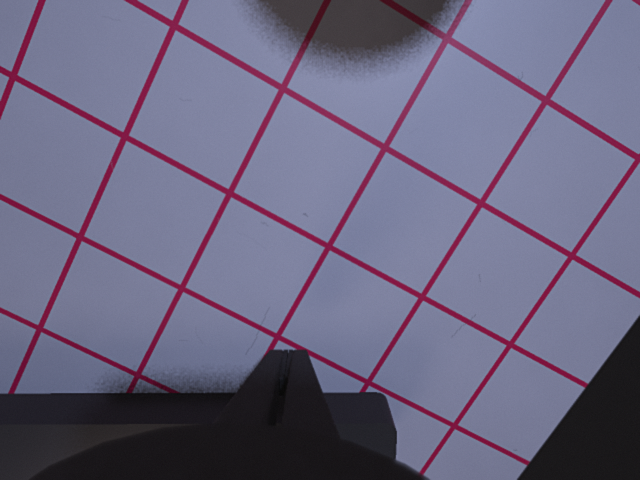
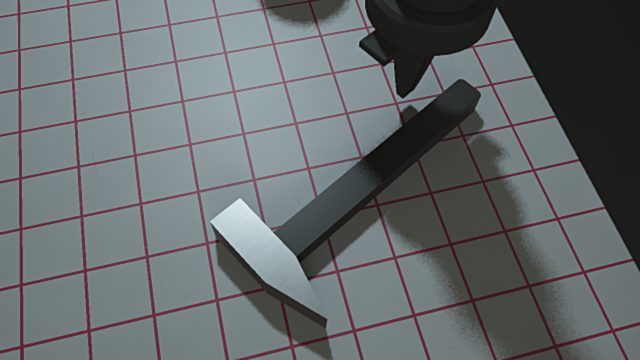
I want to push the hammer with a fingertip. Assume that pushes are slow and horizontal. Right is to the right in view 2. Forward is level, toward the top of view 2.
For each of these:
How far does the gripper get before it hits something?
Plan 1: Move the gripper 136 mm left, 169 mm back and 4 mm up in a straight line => About 130 mm
